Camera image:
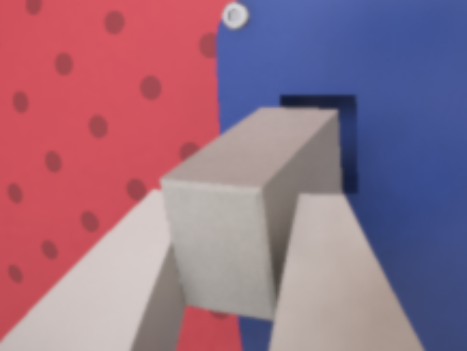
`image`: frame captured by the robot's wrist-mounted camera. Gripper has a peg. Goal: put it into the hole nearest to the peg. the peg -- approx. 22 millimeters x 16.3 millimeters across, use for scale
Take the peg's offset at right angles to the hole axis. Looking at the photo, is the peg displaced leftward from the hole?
Yes

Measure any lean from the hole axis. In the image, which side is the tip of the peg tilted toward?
Right

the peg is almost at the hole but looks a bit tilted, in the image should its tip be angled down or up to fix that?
its tip should be angled down.
